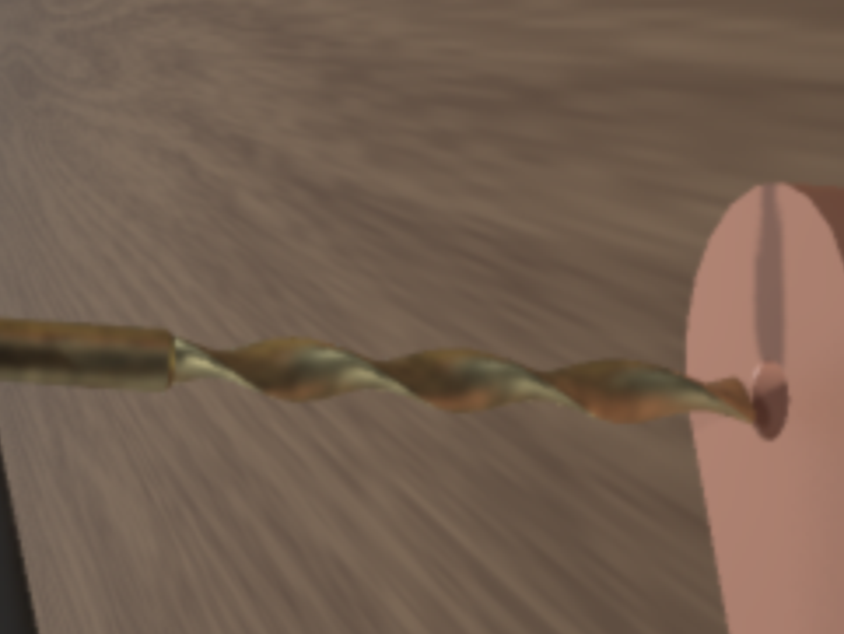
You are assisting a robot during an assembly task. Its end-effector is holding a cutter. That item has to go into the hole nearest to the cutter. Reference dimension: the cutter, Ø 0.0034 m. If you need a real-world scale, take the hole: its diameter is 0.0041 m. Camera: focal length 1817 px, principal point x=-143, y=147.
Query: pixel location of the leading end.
x=741, y=400

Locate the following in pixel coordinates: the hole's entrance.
x=768, y=400

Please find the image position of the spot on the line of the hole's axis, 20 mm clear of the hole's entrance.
x=389, y=374

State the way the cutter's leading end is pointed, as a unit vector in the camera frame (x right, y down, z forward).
[1.00, 0.07, -0.02]

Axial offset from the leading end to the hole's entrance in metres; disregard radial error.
0.0015 m

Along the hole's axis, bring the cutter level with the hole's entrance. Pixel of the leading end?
x=771, y=402

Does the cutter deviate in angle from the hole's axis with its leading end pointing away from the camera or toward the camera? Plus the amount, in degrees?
0°

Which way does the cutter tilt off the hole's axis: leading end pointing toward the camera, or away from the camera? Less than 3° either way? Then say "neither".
neither
